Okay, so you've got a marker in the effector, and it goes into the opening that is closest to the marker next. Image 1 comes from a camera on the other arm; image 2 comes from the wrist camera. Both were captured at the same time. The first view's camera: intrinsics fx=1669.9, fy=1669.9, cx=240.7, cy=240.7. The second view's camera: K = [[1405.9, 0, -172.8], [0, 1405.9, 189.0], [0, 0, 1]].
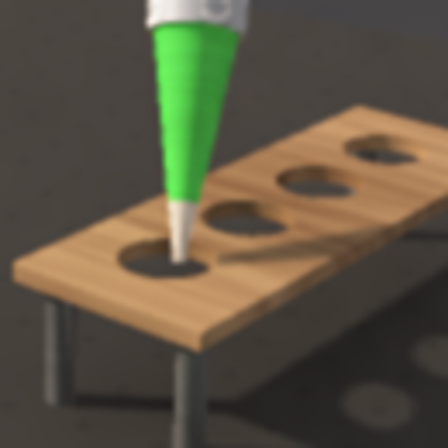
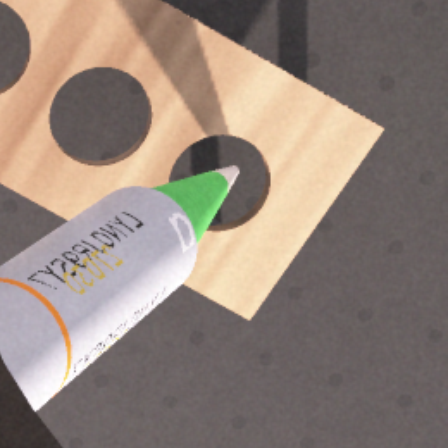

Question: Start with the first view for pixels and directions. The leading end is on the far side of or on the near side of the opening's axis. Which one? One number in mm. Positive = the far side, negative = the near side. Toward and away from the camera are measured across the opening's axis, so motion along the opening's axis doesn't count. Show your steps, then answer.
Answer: The first view: leading end at (179, 261), opening at (166, 258)
The second view: leading end at (234, 170), opening at (219, 183)
Let g be the gap along the axis, d the offset away from the first view's camera, and s the offset to the right in the first view
s ≈ 2.1 mm
In the first view it looks -0.5 mm out along the axis: 0.91 g + 0.41 d = -0.5
In the second view it looks 3.2 mm across the axis (right is positive): -0.86 d + 0.51 s = 3.2
Solving: g = 0.6 mm, d = -2.5 mm
Final answer: -2.5
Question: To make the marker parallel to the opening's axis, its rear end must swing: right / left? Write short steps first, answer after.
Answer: Leading end at (179, 261)
30 mm back along its center line: (192, 83)
If it were straight, that would be at (184, 87)
The difference has a component of 9.2 px right
At about 6.21 px/mm, that's 9.2 / 6.21 = 1.5 mm
Its rear end leans asin(1.5 / 30) = 3° that way, so its leading end points left
Final answer: left
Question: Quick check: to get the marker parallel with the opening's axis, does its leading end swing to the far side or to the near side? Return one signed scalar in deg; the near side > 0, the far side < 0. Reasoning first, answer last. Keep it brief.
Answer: If it were straight, the marker would be seen about 65° from end-on
It's seen about 97° from end-on
Its rear end leans 97 - 65 = 32° to the far side, so its leading end points to the near side
Final answer: -32
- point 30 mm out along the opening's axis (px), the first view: (170, 85)
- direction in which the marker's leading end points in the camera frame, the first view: [-0.07, 0.99, -0.14]
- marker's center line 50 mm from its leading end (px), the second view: (108, 266)
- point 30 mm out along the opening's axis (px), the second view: (266, 243)
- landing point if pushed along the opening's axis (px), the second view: (233, 169)
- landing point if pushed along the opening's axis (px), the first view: (179, 264)
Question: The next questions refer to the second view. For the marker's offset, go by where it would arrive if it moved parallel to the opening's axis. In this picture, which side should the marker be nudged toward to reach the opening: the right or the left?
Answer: It should be nudged toward the left.
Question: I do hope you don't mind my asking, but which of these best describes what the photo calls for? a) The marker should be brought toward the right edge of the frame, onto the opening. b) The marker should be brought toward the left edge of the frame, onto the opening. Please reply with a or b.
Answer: b
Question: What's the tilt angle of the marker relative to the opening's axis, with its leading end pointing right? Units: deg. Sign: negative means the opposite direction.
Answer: 32
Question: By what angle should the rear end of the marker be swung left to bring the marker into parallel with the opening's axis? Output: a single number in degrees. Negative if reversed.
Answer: -32
